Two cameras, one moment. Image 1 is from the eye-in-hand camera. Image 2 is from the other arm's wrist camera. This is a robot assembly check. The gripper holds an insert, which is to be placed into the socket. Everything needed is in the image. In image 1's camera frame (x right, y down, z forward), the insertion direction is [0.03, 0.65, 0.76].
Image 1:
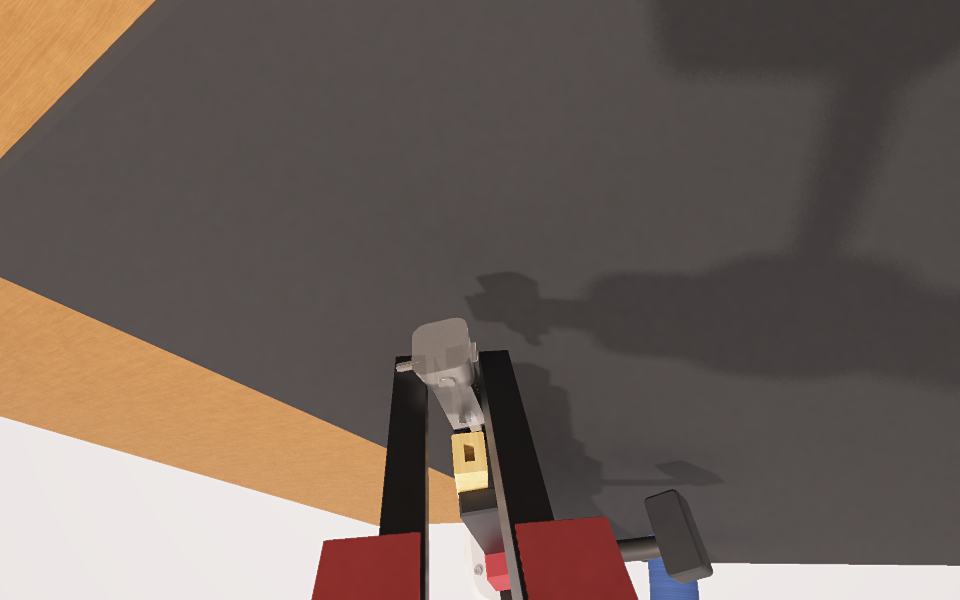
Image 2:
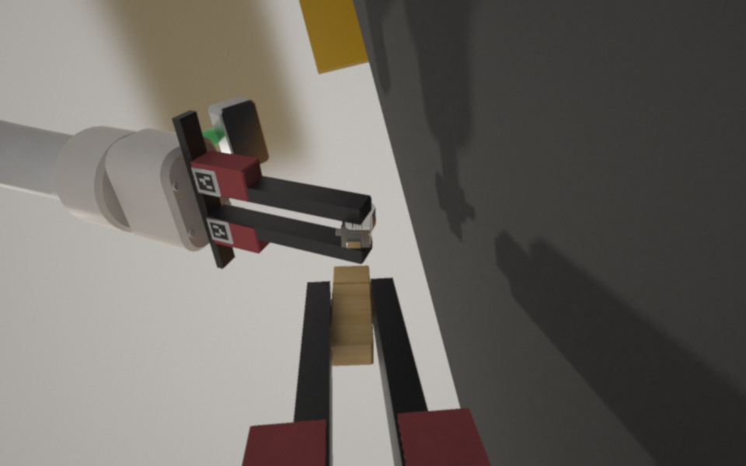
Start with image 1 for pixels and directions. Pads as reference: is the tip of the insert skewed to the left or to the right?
right

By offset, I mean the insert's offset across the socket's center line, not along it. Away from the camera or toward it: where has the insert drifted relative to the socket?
Away from it

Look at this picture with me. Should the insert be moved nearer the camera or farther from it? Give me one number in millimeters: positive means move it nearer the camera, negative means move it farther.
+1.3 mm

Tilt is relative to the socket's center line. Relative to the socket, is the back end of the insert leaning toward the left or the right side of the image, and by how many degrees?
Toward the left side, 11.7 degrees

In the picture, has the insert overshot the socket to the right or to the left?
It has overshot to the right.

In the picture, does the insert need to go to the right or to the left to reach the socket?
It needs to go to the left.

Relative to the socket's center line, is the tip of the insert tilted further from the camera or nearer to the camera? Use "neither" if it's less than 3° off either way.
nearer

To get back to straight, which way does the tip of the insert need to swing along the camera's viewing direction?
Away from the camera
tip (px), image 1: [476, 422]
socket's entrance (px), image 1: [469, 452]
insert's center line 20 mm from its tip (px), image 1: [462, 392]
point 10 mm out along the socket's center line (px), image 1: [468, 440]
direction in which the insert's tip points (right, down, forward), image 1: [0.23, 0.68, 0.70]
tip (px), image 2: [353, 245]
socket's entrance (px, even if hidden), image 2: [351, 276]
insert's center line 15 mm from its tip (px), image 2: [356, 234]
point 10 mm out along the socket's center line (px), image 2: [351, 263]
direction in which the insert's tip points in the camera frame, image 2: [-0.04, 0.35, -0.94]
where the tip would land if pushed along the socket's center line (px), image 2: [354, 270]
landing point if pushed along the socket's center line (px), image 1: [477, 448]

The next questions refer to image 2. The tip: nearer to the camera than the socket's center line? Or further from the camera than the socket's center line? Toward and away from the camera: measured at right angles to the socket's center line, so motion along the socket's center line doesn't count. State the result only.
nearer

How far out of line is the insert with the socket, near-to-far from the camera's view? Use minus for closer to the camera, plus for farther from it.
-3.6 mm
